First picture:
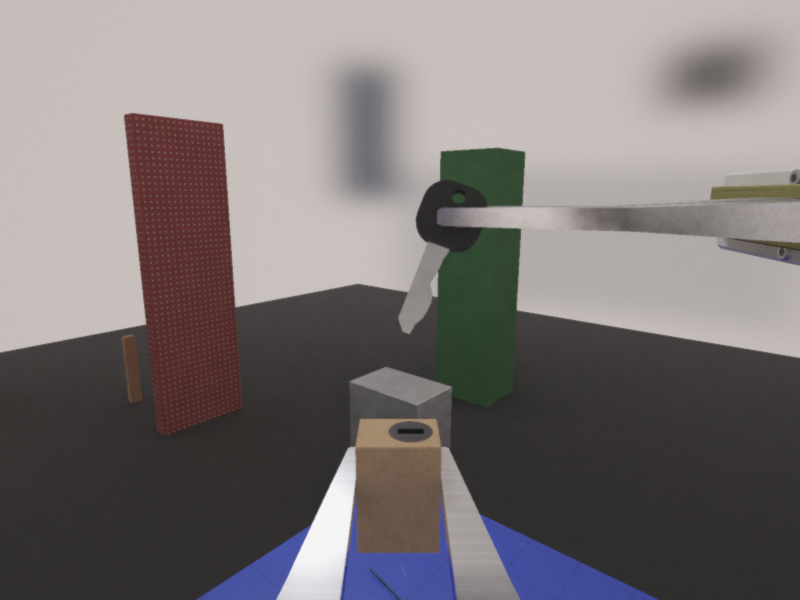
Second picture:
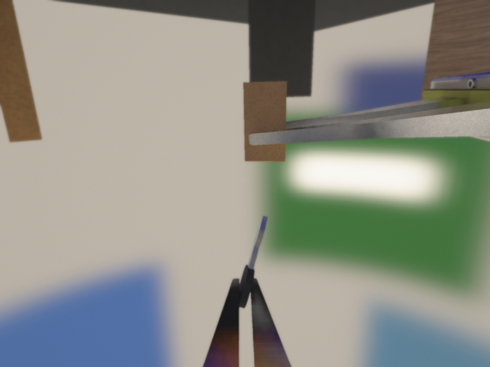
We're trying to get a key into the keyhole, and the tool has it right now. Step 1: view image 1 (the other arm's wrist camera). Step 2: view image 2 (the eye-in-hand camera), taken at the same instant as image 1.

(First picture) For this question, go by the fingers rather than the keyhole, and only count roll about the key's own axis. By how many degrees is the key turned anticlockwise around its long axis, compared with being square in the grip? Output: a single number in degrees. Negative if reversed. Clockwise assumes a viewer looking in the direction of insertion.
-3
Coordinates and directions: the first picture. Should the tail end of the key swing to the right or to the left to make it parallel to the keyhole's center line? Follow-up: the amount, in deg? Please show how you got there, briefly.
Tip at [406, 332]
30 mm back along its center line: [444, 233]
If it were straight, that would be at [406, 223]
The difference has a component of 39.4 px to the right
At about 3.67 px/mm, that's 39.4 / 3.67 = 10.7 mm
Its tail end leans asin(10.7 / 30) = 21° that way, so its tip points to the left
Answer: left, 21 deg
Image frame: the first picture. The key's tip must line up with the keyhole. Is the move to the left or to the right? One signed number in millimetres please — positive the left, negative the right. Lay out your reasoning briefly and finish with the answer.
Tip at [406, 332], keyhole at [410, 431]
Gap along the axis ≈ 29.7 mm
Pushed straight in, it lands at [405, 431]
Its miss has a component of 4.8 px to the left
Scale that way ≈ 3.45 px/mm
Offset = 4.8 / 3.45 = 1.4 mm
Answer: -1.4
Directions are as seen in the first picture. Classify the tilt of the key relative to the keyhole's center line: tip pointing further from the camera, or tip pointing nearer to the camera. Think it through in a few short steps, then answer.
If it were straight, the key would be seen about 74° from end-on
It's seen about 90° from end-on
Its tail end leans 90 - 74 = 16° further from the camera, so its tip points nearer to the camera
Answer: nearer
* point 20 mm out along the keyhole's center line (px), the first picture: [411, 365]
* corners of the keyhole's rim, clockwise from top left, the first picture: [397, 428], [423, 428], [424, 434], [397, 434]
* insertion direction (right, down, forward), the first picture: [0.00, 0.98, 0.21]
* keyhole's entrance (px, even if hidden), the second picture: [264, 157]
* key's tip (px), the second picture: [265, 216]
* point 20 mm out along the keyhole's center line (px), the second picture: [264, 198]
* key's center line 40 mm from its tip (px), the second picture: [242, 295]
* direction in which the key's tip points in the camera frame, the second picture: [0.28, -0.96, 0.05]
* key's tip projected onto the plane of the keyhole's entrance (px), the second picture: [265, 157]
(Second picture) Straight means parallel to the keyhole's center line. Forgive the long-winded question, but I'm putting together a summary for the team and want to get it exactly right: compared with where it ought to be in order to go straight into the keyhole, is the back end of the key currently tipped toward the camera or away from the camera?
Toward
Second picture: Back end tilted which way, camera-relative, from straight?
Toward the camera.
